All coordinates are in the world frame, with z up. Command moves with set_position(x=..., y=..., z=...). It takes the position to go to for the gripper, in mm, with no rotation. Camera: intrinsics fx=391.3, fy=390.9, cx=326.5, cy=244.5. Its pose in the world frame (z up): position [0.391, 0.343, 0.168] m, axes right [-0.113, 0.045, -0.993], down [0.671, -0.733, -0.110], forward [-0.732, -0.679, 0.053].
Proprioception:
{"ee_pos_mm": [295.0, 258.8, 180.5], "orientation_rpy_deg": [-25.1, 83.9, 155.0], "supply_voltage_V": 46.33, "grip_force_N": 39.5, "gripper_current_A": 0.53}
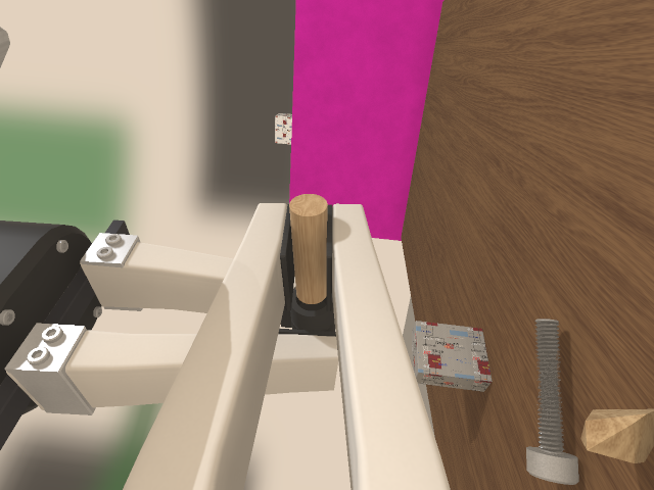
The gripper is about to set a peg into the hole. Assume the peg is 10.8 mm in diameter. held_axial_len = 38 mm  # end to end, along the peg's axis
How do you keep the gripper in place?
set_position(x=295.0, y=258.8, z=180.5)
